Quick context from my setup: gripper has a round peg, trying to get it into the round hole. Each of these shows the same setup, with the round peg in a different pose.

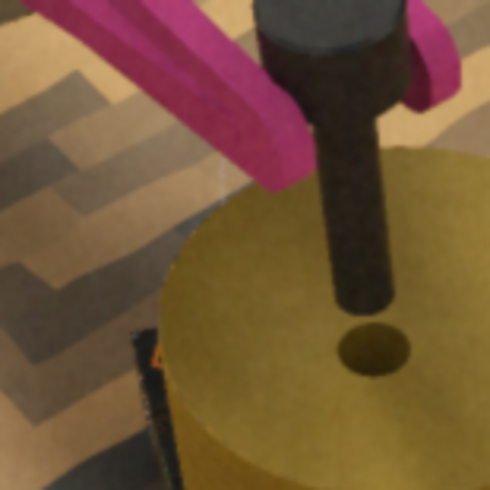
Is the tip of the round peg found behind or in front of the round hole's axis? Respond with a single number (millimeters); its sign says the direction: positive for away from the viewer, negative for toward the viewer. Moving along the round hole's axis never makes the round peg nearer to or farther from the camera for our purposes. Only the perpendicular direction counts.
1.4

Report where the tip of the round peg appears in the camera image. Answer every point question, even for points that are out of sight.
(364, 294)

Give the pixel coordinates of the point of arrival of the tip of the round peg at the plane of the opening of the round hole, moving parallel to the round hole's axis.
(367, 341)

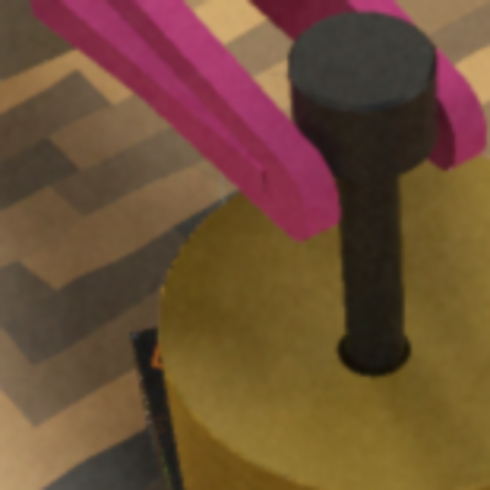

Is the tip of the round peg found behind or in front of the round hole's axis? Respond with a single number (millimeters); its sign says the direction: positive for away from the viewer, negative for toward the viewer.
0.7

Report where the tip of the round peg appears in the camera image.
(376, 344)

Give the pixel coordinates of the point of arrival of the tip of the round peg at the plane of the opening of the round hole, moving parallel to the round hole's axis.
(376, 345)
